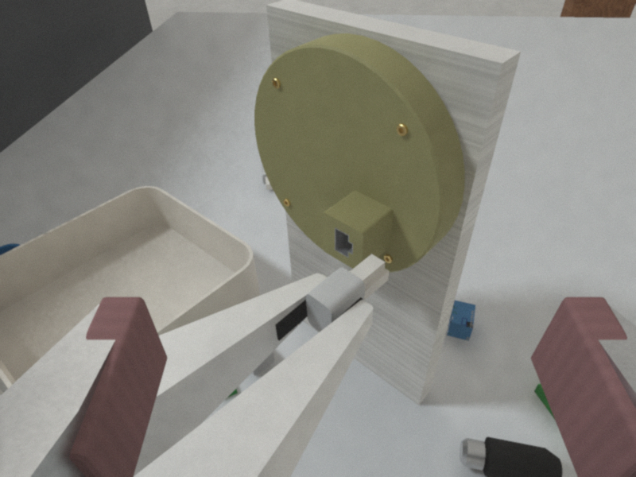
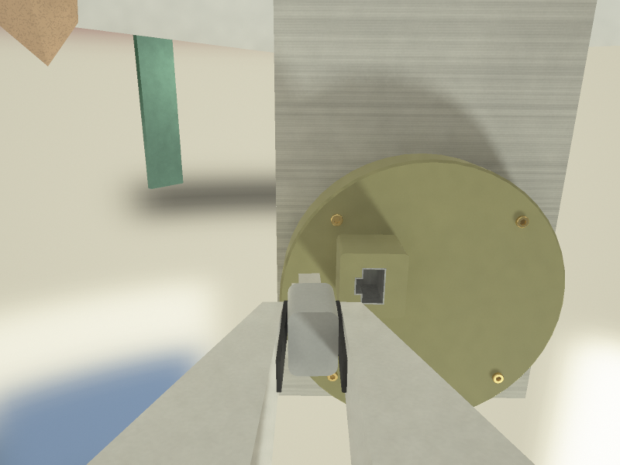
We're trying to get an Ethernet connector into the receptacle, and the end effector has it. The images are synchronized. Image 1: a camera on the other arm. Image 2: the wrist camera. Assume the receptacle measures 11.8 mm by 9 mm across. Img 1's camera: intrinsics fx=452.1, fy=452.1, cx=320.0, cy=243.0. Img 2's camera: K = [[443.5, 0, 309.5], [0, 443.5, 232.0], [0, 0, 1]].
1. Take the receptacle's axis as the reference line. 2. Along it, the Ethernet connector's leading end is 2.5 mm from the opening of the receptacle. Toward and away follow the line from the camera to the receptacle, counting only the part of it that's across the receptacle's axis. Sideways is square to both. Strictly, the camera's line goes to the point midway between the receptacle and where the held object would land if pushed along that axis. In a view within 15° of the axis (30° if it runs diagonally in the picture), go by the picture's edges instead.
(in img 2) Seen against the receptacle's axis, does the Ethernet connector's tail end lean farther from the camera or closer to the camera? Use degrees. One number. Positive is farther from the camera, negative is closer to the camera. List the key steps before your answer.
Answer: If it were straight, the Ethernet connector would be seen about 25° from end-on
It's seen about 24° from end-on
Its tail end leans 25 - 24 = 1° closer to the camera, so its leading end points farther from the camera
Final answer: -1
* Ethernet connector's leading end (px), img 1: (377, 268)
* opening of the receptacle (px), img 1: (341, 242)
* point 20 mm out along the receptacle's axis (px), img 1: (309, 268)
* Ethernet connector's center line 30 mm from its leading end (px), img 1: (324, 312)
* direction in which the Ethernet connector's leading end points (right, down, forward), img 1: [0.70, -0.50, 0.51]
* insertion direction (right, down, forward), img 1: [0.67, -0.51, 0.54]
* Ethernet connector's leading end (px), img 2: (309, 290)
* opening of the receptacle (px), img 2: (373, 286)
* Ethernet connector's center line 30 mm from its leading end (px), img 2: (312, 338)
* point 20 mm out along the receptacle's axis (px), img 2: (382, 315)
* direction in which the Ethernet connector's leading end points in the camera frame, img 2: [-0.03, -0.28, 0.96]
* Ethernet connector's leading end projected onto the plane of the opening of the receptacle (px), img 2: (309, 286)
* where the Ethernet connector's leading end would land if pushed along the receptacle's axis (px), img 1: (381, 264)

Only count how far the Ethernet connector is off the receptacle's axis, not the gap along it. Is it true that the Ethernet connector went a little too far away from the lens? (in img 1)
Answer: No

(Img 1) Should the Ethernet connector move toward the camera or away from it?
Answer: away
